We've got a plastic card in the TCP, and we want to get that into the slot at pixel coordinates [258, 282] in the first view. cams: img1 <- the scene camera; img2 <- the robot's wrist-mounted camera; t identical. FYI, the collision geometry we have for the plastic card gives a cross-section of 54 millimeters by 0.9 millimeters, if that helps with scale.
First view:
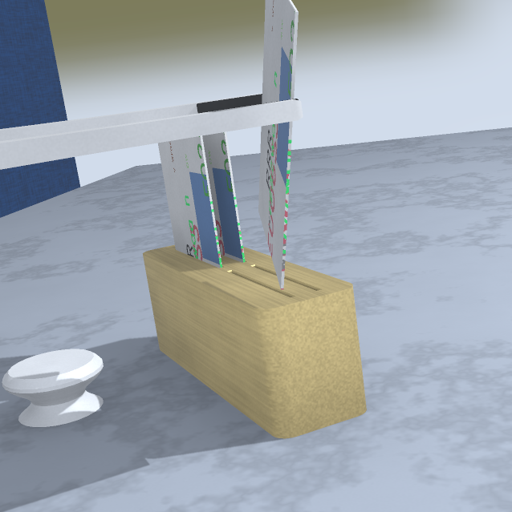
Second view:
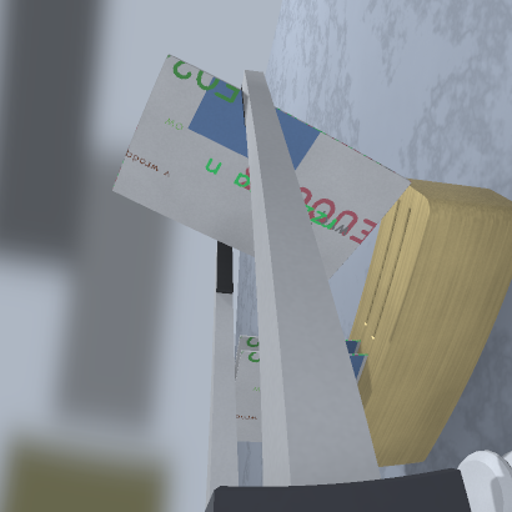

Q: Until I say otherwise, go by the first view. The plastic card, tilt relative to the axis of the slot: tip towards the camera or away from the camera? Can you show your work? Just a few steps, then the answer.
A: If it were straight, the plastic card would be seen about 78° from end-on
It's seen about 61° from end-on
Its rear end leans 78 - 61 = 17° towards the camera, so its tip points away from the camera
Answer: Away
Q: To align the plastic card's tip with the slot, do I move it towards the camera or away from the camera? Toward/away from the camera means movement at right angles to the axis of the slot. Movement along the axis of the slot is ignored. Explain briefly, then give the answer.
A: The first view: tip at [270, 247], slot at [258, 282]
The second view: tip at [364, 238], slot at [391, 277]
Let g be the gap along the axis, d the offset away from the first view's camera, and s the offset to the right in the first view
s ≈ 5.6 mm
In the first view it looks 11.2 mm out along the axis: 0.97 g + 0.24 d = 11.2
In the second view it looks -13.2 mm across the axis (down is positive): 0.65 d - 0.76 s = -13.2
Solving: g = 15.0 mm, d = -13.8 mm
Answer: Away
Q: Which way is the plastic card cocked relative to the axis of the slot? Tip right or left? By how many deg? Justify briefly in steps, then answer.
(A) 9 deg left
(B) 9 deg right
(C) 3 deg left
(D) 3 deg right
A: Tip at [270, 247]
50 mm back along its center line: [276, 106]
If it were straight, that would be at [249, 98]
The difference has a component of 23.9 px right
At about 3.16 px/mm, that's 23.9 / 3.16 = 7.6 mm
Its rear end leans asin(7.6 / 50) = 9° that way, so its tip points left
Answer: A
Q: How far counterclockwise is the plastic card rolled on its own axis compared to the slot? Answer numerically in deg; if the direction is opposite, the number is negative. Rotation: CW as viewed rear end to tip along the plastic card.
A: -18
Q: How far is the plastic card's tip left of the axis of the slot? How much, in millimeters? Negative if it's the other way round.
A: -5.6
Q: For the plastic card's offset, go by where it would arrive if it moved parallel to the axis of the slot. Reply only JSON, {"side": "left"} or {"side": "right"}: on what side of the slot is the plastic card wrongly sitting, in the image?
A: {"side": "right"}
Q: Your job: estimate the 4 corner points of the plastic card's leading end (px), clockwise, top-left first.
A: [258, 213], [261, 213], [282, 287], [280, 287]
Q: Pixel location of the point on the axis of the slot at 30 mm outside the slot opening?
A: [247, 200]
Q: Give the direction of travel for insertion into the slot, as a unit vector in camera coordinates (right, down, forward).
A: [0.12, 0.95, 0.27]
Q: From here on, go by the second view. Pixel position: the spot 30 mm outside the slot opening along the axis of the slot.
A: [315, 273]
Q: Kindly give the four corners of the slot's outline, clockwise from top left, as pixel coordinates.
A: [408, 211], [409, 212], [374, 336], [372, 334]
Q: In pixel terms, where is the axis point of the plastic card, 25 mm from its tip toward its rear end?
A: [304, 209]
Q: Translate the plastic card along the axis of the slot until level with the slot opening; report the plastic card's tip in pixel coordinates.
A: [401, 241]
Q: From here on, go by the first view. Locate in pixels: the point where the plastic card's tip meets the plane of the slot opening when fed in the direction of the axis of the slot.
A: [275, 290]
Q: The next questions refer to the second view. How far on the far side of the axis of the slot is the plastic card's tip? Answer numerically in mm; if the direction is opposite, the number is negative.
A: -6.4
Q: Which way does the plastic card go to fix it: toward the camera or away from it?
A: Away from the camera, 6.4 mm.
